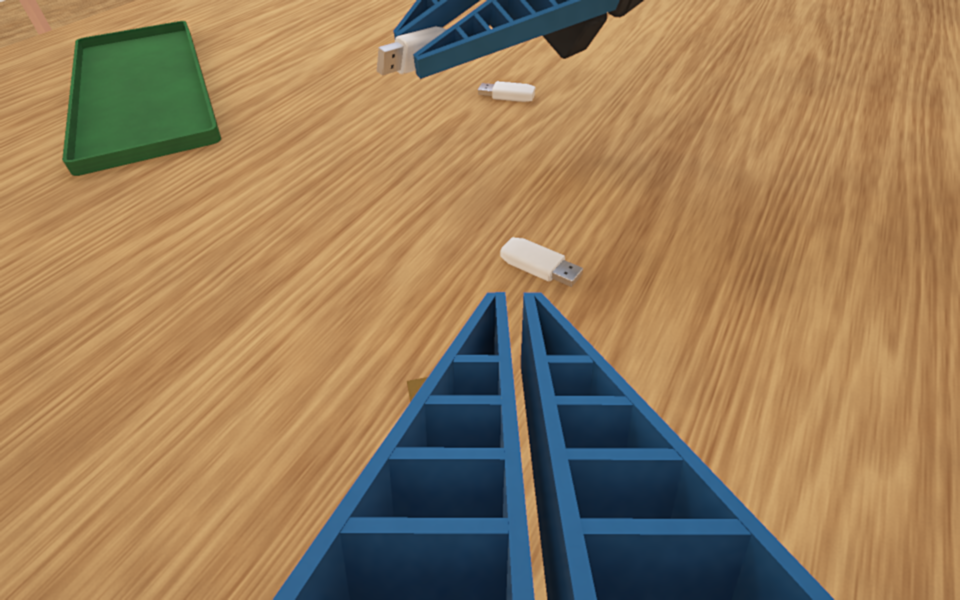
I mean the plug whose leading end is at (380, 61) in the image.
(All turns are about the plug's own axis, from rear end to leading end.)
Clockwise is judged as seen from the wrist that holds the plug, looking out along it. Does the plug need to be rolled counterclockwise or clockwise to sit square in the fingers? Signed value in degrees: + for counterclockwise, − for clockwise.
17

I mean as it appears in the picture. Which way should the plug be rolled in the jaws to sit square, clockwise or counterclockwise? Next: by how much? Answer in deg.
Clockwise, 17°
